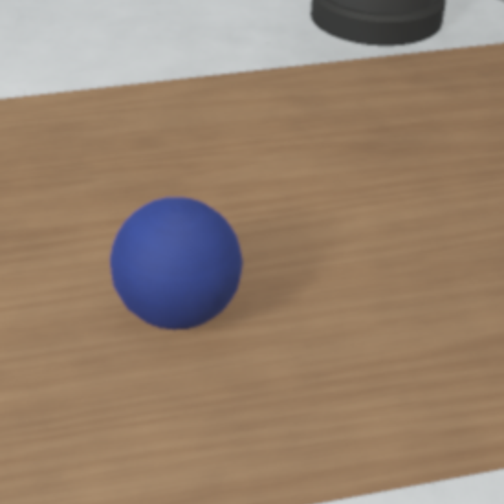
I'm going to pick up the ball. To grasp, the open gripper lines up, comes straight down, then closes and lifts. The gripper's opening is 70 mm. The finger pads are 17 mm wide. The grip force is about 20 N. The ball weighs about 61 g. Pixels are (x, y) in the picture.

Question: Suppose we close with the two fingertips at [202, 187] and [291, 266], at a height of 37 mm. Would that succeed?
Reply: No
